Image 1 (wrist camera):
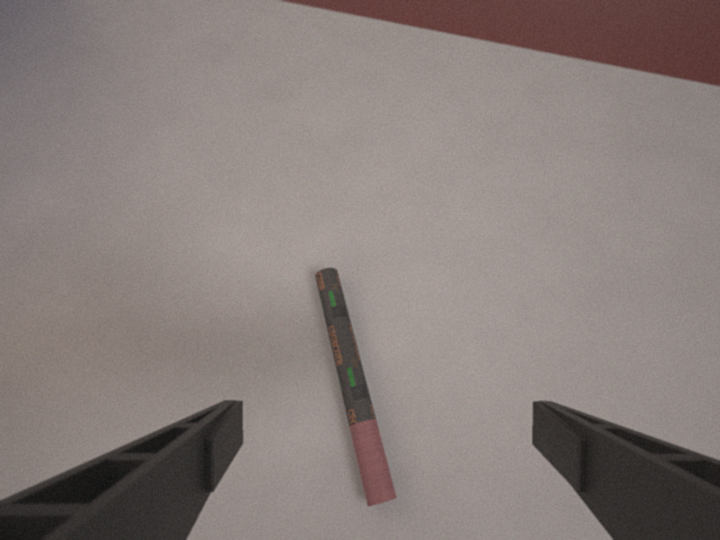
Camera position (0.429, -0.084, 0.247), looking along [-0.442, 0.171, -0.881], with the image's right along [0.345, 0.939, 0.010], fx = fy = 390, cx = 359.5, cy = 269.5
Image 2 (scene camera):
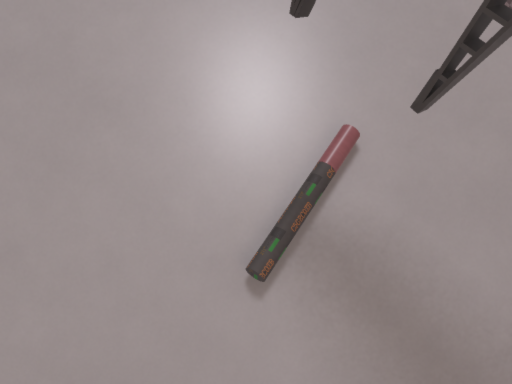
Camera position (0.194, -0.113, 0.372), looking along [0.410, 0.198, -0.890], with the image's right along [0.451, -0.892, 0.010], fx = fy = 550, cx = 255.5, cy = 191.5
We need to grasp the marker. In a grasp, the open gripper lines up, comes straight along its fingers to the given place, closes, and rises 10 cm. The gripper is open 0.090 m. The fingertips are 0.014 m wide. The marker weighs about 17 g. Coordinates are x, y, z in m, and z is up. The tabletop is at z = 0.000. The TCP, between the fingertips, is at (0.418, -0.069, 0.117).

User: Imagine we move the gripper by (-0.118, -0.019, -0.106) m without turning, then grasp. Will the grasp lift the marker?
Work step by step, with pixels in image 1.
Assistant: Open fingertips: (218, 278) and (351, 278)
Their height above the table: 0.011 m
Way in: clear.
The fingers overlap it by 0.010 m from their tips.
They meet a corner or a slope.
That's too steep for friction to hold.
Answer: No

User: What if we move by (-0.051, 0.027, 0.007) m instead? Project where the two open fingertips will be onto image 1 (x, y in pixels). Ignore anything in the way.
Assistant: (281, 253) and (527, 254)

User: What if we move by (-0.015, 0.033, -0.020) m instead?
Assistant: (333, 359) and (564, 360)

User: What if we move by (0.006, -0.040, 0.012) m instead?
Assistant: (85, 496) and (431, 496)
